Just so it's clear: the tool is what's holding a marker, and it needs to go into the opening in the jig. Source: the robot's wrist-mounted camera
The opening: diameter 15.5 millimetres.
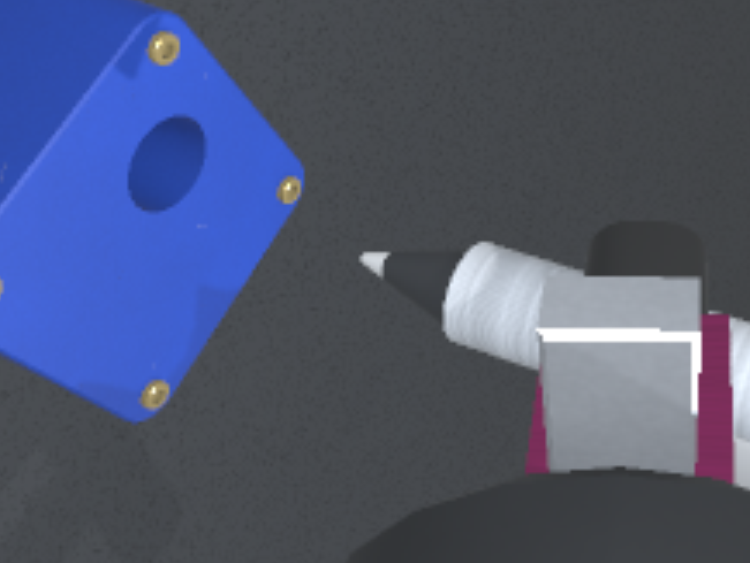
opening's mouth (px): (168, 164)
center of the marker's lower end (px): (363, 257)
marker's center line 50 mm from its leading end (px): (694, 363)
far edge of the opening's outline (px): (198, 177)
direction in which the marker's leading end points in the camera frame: [-0.92, -0.25, 0.30]
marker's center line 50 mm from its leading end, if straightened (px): (685, 394)
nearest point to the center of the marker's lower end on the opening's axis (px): (371, 249)
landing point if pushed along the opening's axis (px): (159, 170)
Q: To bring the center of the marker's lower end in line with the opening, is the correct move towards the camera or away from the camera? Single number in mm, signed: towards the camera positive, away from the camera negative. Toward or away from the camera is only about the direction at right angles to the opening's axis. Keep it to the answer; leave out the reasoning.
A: -1
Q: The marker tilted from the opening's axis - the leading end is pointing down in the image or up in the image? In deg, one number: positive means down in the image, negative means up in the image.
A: 5
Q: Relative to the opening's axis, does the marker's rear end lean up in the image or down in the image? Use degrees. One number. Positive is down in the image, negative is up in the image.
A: -5
